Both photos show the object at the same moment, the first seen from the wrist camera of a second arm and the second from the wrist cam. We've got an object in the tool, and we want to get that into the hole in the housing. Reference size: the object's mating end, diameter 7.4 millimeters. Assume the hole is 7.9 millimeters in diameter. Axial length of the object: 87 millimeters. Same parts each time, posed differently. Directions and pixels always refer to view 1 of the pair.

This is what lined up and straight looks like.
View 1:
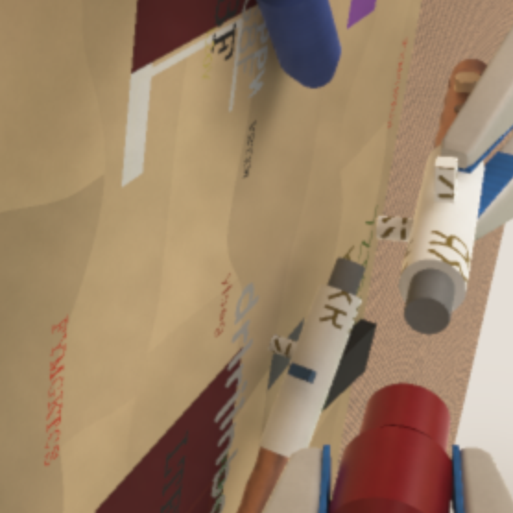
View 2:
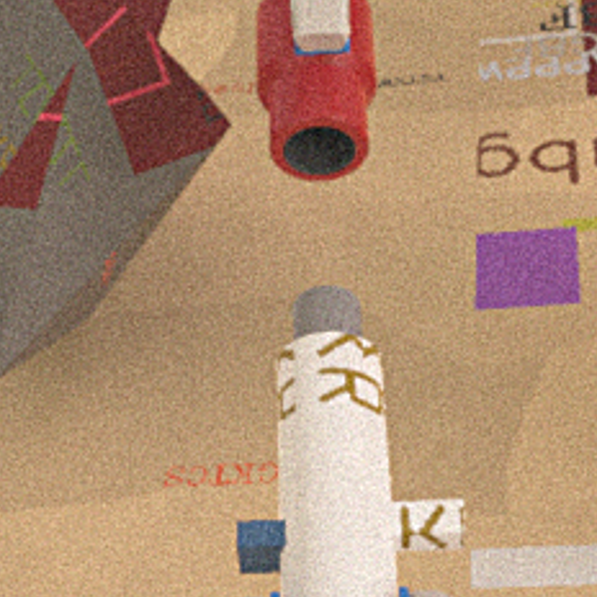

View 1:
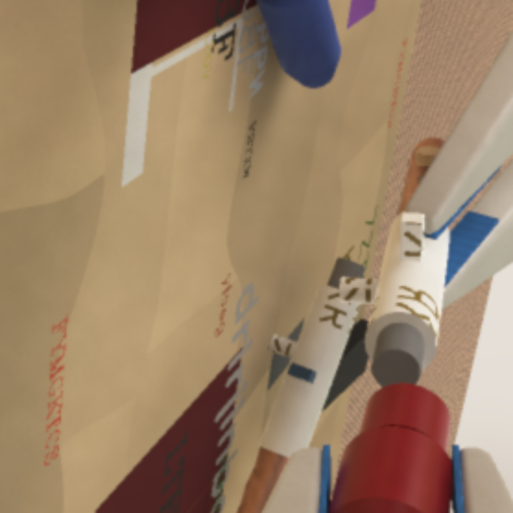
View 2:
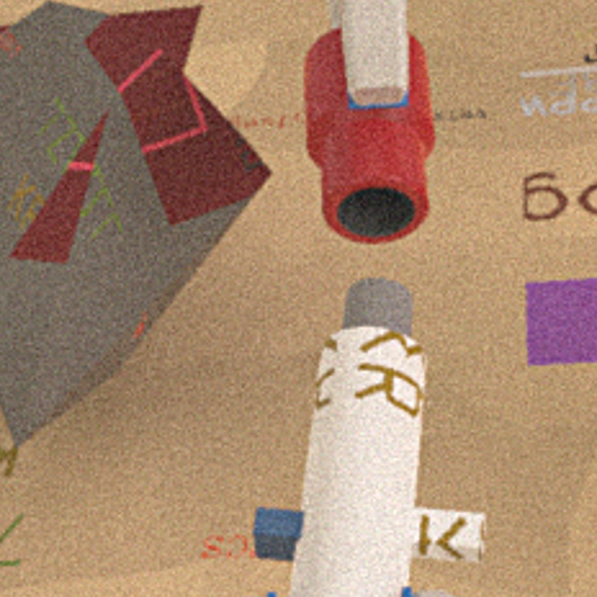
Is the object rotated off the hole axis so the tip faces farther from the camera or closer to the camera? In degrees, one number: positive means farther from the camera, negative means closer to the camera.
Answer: -9
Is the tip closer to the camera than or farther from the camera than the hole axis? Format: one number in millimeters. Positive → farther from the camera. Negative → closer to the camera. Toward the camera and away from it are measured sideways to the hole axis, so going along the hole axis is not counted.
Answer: 1

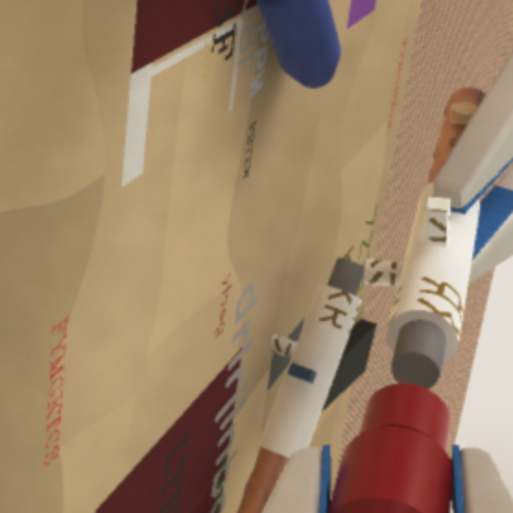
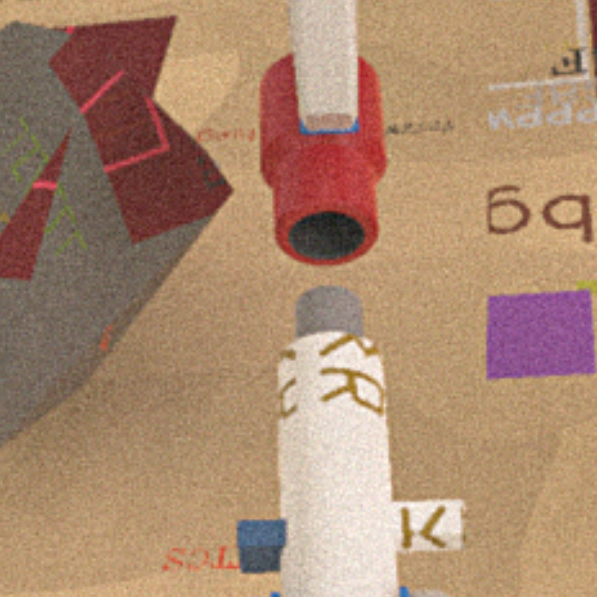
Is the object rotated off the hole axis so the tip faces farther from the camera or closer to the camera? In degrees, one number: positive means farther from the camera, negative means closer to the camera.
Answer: 0
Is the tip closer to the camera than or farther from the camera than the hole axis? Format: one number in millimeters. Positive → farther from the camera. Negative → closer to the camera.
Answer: 0

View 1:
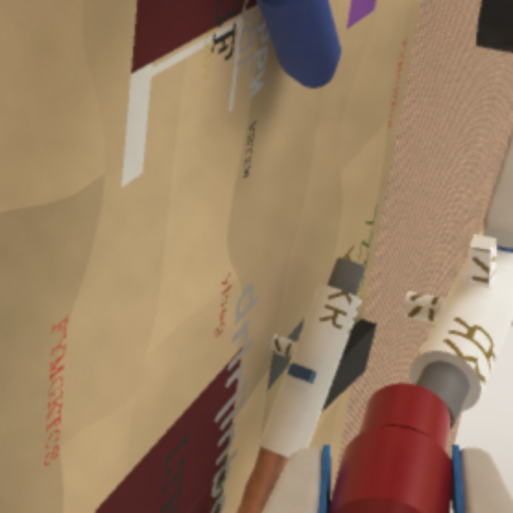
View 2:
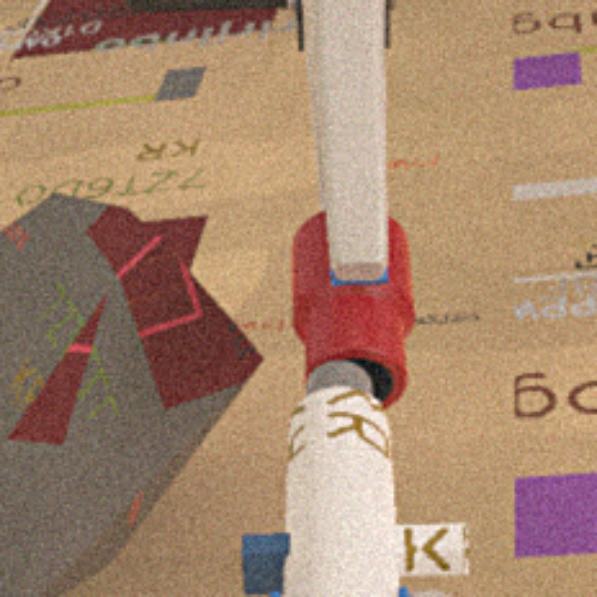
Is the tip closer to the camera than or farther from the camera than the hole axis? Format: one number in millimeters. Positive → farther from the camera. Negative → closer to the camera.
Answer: 2

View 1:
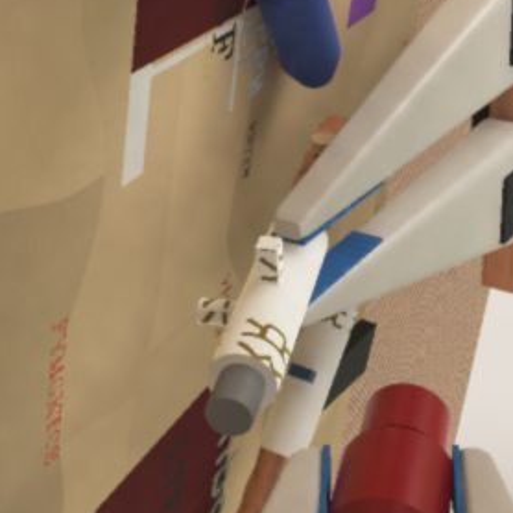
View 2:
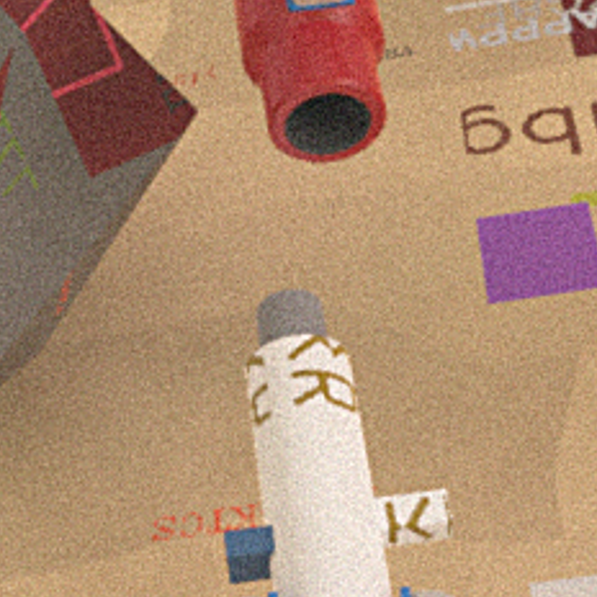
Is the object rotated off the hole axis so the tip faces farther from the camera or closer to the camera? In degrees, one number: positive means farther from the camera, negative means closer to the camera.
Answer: 0
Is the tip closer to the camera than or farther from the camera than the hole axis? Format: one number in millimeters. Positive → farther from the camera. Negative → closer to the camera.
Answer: 12
